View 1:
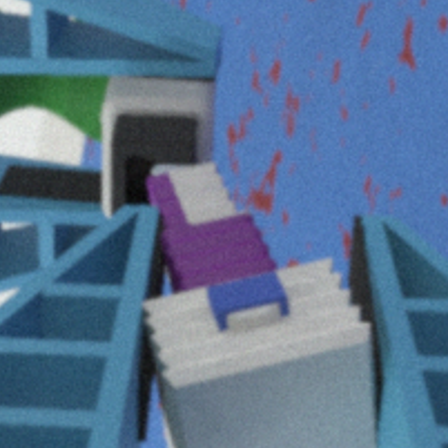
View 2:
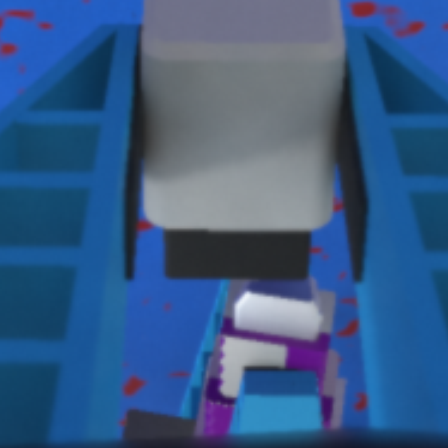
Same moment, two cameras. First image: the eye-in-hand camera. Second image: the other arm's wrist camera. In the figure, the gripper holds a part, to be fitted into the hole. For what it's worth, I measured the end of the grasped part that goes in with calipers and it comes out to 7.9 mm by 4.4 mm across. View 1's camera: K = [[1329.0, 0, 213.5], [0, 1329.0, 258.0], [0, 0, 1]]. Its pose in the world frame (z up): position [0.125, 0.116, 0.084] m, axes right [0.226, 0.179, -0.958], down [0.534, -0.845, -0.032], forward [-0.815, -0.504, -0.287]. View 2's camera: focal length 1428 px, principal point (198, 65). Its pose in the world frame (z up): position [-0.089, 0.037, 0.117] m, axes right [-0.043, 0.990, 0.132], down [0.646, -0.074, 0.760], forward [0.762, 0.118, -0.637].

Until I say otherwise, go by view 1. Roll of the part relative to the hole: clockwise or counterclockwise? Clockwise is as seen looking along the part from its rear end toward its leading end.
Counterclockwise
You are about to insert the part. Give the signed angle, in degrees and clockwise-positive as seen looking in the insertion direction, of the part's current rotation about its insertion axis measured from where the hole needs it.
-9.6°
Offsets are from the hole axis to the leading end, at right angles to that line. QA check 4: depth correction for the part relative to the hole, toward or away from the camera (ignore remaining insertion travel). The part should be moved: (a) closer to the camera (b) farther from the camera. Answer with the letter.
b
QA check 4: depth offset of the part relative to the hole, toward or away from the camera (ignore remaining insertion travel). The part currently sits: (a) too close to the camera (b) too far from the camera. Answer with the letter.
a
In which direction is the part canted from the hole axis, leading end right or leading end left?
Left
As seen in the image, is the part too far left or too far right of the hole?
Too far right
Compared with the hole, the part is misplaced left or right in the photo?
Right
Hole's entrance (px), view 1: (152, 195)
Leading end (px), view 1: (178, 189)
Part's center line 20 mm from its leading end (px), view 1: (225, 302)
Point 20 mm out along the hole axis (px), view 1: (136, 302)
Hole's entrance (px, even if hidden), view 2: (235, 248)
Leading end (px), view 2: (281, 282)
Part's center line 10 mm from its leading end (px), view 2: (276, 340)
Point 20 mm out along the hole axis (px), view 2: (230, 410)
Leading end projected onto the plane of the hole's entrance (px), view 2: (284, 226)
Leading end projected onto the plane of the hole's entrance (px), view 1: (181, 158)
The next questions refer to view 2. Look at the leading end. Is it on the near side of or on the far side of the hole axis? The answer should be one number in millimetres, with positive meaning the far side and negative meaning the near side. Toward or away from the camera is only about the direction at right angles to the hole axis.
3
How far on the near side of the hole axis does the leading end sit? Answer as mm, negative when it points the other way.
-3
